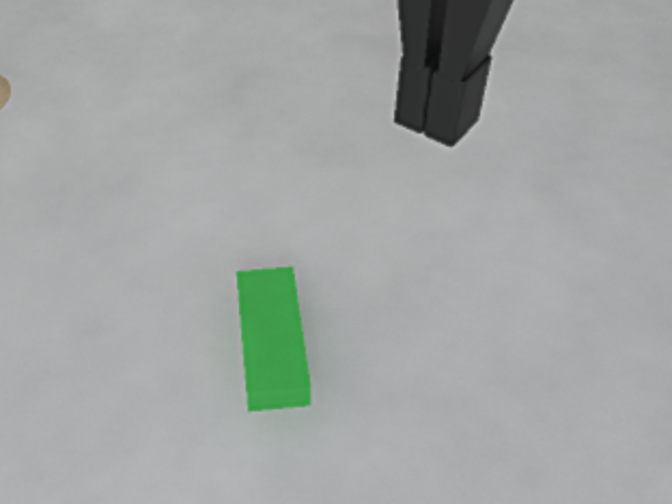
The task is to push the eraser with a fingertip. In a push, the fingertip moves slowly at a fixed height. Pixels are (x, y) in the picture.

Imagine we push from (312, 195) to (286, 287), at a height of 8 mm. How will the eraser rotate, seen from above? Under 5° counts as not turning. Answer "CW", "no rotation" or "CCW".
no rotation
